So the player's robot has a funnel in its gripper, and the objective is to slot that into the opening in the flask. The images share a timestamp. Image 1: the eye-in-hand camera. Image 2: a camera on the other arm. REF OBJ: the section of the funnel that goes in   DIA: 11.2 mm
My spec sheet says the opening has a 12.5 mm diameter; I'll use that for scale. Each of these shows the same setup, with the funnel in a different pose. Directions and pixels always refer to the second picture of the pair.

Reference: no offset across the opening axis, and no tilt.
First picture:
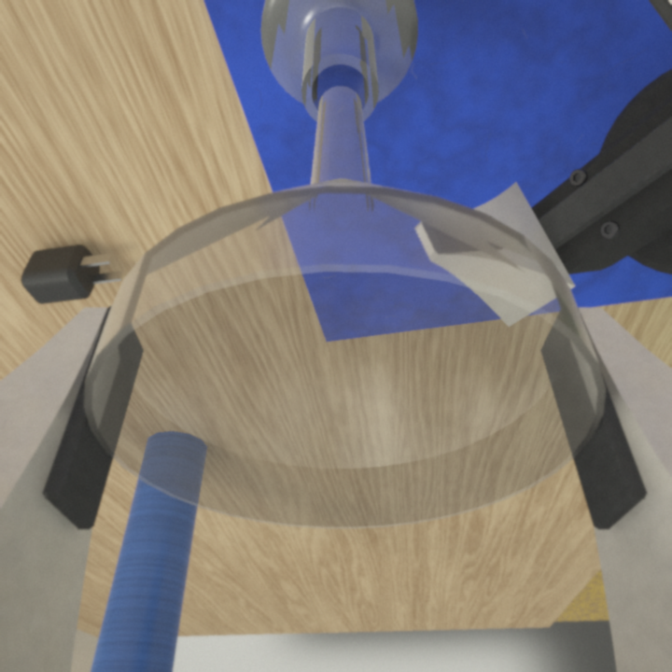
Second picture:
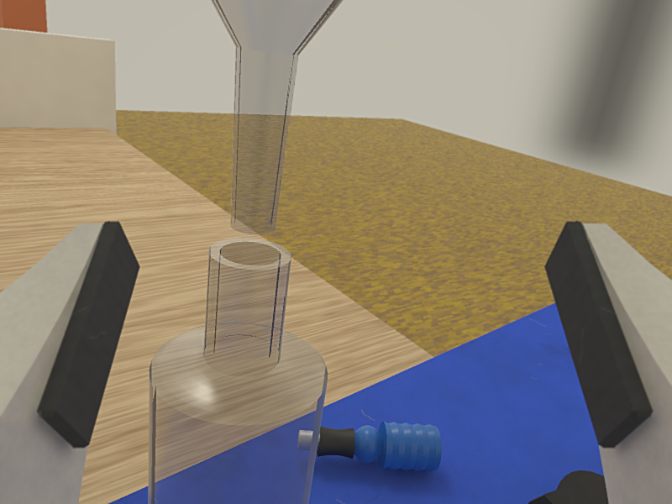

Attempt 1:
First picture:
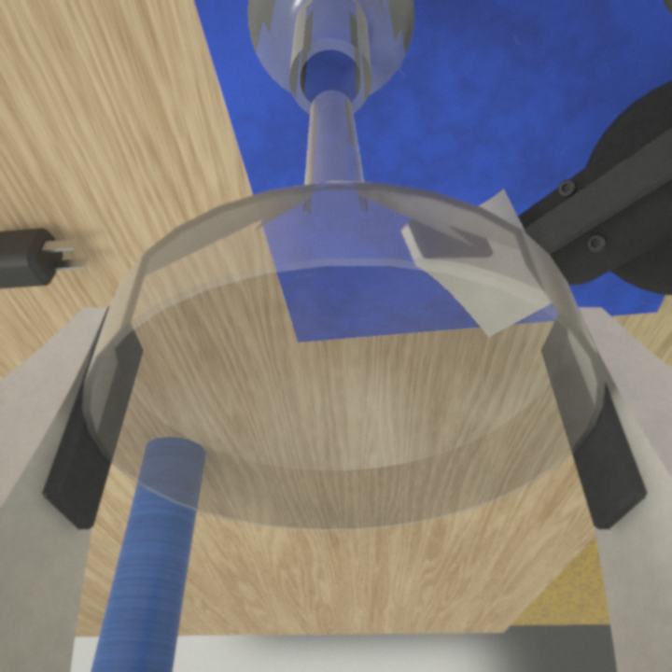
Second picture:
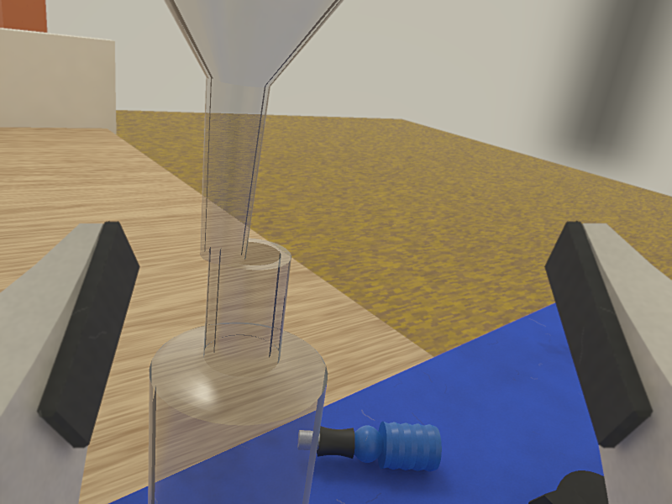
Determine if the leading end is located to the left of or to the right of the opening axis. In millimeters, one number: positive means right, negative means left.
-5.4
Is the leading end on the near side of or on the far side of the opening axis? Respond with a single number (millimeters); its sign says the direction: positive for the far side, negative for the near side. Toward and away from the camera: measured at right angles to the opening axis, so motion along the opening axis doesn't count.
-2.9
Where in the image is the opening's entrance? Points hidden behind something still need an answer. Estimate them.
(250, 252)
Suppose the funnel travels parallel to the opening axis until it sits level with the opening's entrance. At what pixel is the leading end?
(223, 256)

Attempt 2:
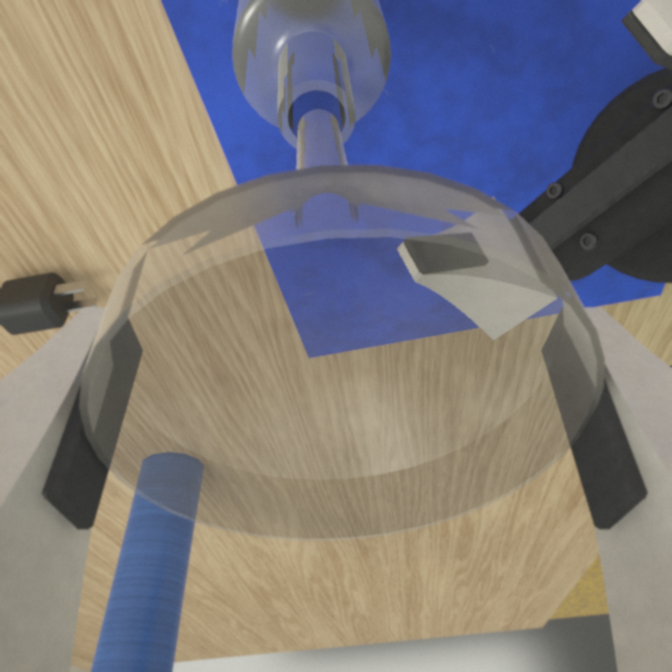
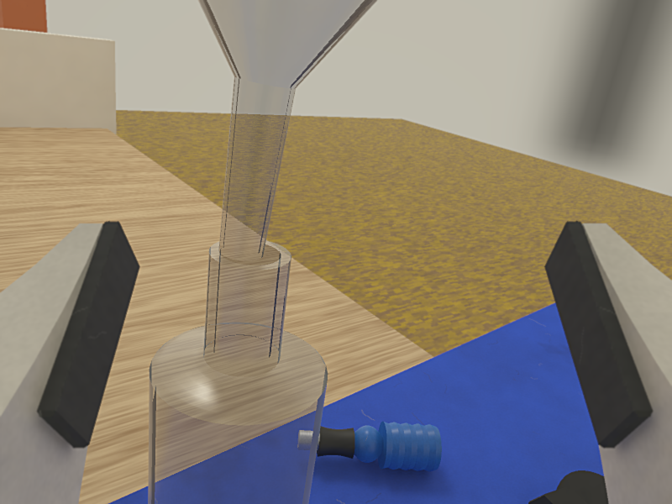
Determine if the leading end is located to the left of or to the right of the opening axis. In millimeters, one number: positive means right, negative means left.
-1.9
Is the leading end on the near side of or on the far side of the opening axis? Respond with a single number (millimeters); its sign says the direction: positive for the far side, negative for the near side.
-1.2
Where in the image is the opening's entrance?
(250, 252)
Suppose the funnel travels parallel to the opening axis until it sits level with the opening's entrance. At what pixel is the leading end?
(240, 254)
